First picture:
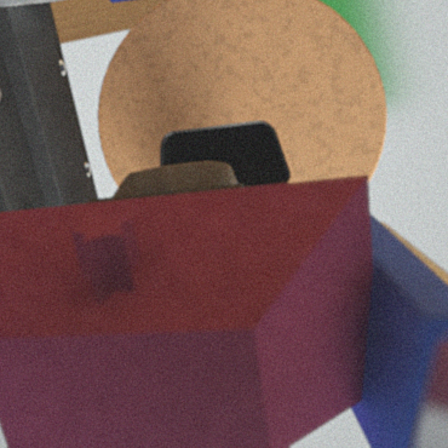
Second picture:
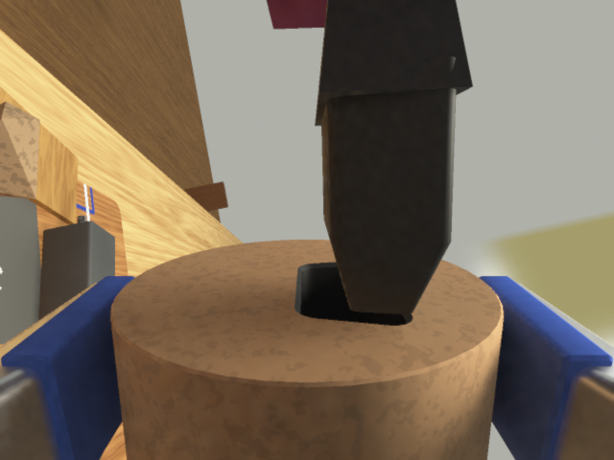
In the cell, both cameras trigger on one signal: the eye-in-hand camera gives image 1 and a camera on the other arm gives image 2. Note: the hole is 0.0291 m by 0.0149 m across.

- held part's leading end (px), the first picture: [185, 179]
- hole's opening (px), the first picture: [219, 160]
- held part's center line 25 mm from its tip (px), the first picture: [170, 228]
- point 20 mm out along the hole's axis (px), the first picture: [212, 196]
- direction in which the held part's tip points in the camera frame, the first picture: [0.17, -0.31, 0.94]
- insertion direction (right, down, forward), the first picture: [0.20, -0.34, 0.92]
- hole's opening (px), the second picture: [344, 285]
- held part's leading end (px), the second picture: [372, 293]
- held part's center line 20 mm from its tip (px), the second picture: [372, 156]
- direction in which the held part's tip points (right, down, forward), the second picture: [0.03, 0.99, 0.16]
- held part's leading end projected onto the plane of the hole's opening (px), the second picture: [372, 304]
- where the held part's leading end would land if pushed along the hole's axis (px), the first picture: [186, 176]
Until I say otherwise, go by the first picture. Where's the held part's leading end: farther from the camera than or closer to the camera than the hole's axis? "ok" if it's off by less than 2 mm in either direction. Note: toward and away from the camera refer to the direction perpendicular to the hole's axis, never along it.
farther
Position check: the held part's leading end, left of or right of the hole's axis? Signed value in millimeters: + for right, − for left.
-6.3
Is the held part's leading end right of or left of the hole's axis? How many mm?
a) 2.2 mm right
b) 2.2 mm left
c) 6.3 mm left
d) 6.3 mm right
c
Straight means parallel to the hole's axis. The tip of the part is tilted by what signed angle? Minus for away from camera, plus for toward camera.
-3°
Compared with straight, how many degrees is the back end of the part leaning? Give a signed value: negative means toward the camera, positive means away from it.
-3°
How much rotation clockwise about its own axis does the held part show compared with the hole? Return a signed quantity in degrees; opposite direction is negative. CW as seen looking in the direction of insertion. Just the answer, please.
0
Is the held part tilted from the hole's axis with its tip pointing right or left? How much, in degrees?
1° left
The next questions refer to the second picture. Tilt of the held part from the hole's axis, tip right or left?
right
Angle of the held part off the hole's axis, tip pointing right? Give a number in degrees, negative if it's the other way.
2
